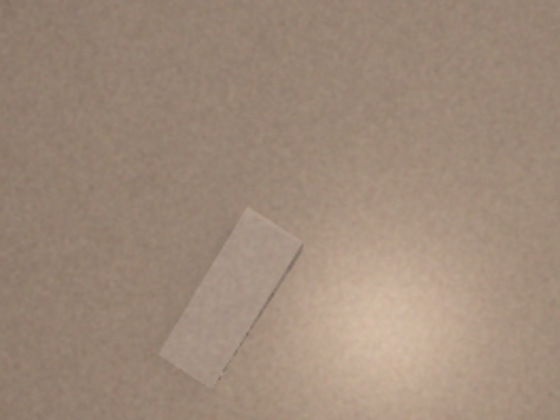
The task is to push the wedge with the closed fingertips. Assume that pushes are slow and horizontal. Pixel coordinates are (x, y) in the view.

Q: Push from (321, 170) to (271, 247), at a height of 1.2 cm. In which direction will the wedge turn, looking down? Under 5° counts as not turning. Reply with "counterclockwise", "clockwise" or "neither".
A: neither
